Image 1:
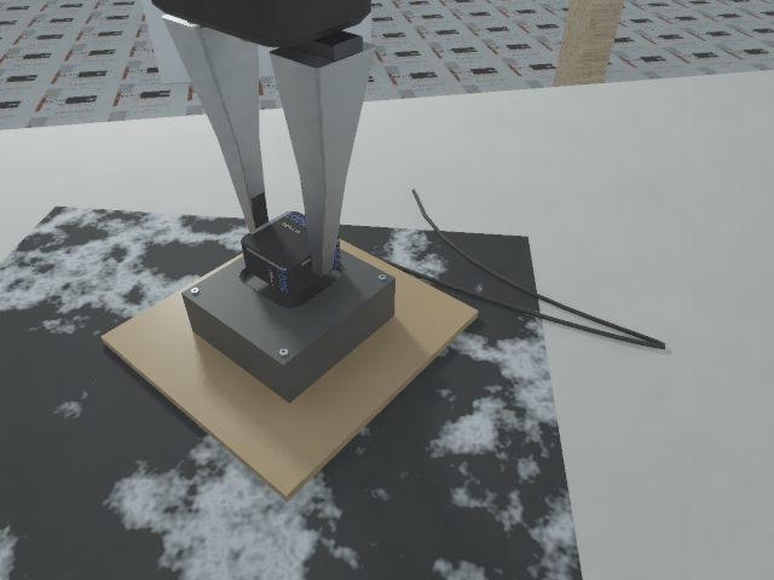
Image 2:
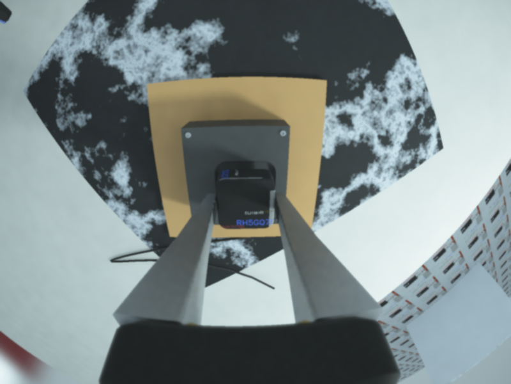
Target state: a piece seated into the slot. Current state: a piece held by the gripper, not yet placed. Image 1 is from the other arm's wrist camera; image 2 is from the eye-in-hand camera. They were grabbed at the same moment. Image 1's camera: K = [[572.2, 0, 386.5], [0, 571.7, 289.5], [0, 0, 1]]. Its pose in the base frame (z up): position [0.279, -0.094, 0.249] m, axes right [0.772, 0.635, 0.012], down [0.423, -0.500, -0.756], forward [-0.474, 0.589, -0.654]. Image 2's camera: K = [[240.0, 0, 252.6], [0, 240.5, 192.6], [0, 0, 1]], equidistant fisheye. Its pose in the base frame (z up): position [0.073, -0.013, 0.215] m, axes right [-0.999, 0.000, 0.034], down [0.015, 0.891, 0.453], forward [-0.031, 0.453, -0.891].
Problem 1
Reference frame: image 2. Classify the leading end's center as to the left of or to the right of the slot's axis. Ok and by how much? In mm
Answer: 0 mm
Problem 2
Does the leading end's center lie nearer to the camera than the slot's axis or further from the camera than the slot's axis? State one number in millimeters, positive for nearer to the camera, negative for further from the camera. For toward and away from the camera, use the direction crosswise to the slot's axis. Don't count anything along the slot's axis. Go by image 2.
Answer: -1
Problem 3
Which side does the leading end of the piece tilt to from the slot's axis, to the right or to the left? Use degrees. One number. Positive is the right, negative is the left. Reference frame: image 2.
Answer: 0
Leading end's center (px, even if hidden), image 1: (293, 265)
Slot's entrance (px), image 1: (292, 272)
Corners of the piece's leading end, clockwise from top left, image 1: (242, 267), (294, 236), (343, 262), (292, 298)
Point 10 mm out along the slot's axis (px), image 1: (291, 259)
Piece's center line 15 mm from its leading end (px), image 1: (291, 244)
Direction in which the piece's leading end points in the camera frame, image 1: [-0.01, 0.76, 0.65]
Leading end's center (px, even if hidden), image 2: (245, 193)
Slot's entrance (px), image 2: (245, 189)
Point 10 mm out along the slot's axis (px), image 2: (245, 194)
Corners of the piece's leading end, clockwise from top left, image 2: (218, 170), (271, 169), (269, 214), (221, 215)
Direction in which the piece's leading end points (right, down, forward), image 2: [-0.04, -0.45, 0.89]
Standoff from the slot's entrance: 5 mm
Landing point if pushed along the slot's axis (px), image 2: (245, 190)
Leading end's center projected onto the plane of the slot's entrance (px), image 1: (294, 271)
